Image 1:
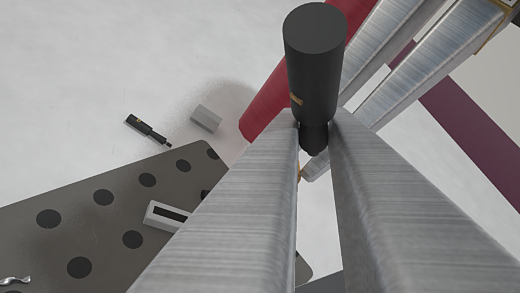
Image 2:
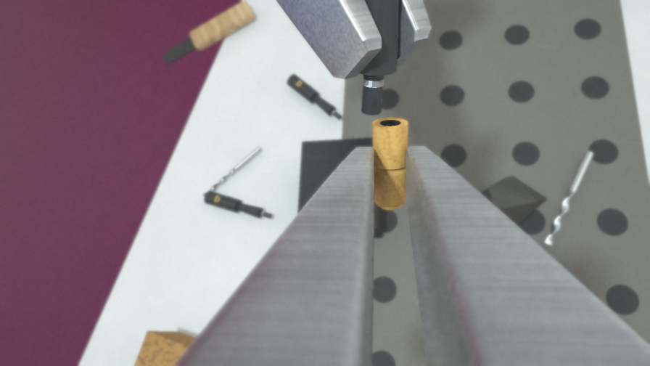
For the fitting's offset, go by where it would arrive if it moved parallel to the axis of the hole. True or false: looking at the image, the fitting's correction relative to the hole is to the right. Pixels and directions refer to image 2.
True
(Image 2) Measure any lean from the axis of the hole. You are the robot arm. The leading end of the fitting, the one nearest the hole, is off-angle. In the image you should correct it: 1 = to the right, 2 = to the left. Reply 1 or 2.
1
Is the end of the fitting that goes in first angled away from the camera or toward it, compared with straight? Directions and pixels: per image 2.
away
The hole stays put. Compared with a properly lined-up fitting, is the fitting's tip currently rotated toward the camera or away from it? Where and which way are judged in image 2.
The tip is rotated 4.5° away from the camera.
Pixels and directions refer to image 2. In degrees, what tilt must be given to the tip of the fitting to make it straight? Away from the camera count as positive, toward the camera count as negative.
-4.5°
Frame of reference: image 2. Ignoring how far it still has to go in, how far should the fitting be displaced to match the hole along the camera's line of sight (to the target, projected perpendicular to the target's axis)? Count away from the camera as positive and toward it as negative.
+9.4 mm
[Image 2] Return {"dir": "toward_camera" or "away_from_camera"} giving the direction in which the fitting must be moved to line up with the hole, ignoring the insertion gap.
{"dir": "away_from_camera"}
